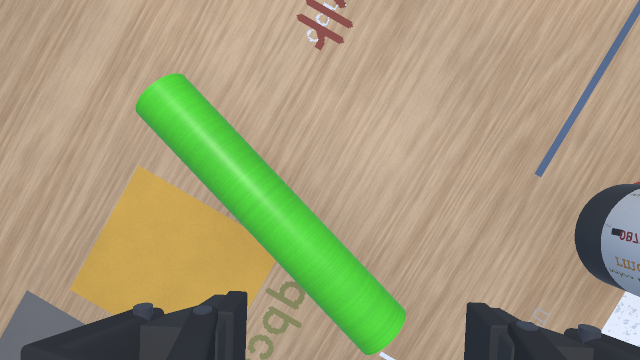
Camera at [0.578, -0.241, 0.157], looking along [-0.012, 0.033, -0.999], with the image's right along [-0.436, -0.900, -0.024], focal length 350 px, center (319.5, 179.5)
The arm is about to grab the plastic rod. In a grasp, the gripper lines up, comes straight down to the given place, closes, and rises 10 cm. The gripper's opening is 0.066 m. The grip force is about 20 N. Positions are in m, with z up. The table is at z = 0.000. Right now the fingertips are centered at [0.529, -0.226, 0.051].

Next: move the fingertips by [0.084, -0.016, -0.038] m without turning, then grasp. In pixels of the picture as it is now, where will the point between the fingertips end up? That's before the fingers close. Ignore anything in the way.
[294, 91]

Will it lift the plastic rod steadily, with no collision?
No.

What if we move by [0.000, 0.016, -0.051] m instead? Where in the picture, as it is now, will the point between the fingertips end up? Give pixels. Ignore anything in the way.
[314, 297]

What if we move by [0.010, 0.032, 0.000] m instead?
[247, 350]

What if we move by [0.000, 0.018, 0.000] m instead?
[302, 359]

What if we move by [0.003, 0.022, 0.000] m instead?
[284, 356]

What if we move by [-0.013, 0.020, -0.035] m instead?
[316, 344]

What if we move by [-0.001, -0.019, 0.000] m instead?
[414, 312]

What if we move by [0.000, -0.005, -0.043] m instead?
[358, 283]
